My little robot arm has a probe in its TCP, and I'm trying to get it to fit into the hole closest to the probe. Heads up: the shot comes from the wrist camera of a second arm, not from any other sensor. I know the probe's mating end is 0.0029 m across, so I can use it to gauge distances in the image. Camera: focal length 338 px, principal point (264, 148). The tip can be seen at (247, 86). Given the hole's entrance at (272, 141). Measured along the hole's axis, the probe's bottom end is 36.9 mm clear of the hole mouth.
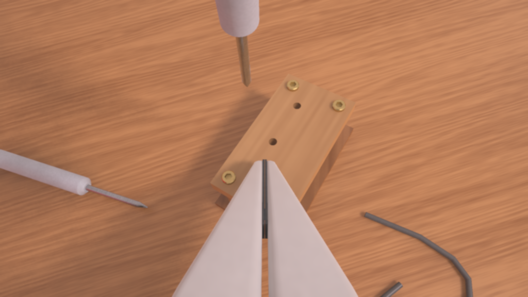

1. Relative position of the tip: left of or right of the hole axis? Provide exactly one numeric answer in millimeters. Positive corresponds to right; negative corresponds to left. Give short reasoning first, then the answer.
Tip at (247, 86), hole at (272, 141)
Gap along the axis ≈ 36.9 mm
Pushed straight in, it lands at (257, 141)
Its miss has a component of 14.9 px left
Scale that way ≈ 2.41 px/mm
Offset = 14.9 / 2.41 = 6.2 mm
Answer: -6.2

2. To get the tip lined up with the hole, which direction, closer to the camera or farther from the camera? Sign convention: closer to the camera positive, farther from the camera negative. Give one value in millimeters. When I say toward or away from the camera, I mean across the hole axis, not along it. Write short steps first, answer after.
Tip at (247, 86), hole at (272, 141)
Gap along the axis ≈ 36.9 mm
Pushed straight in, it lands at (257, 141)
Its miss has a component of 2.6 px farther from the camera
Scale that way ≈ 2.11 px/mm
Offset = 2.6 / 2.11 = 1.2 mm
Answer: 1.2

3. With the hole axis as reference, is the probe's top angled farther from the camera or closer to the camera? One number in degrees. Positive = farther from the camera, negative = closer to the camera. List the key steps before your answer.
If it were straight, the probe would be seen about 38° from end-on
It's seen about 25° from end-on
Its top leans 38 - 25 = 13° closer to the camera, so its tip points farther from the camera
Answer: -13

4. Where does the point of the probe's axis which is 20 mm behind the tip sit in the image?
(243, 54)

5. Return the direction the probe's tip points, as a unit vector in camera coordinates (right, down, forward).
[0.00, 0.24, 0.97]

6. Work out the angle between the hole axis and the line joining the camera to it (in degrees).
29

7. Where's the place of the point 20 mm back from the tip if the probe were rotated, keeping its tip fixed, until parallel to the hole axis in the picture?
(238, 40)

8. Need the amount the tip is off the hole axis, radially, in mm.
6.3
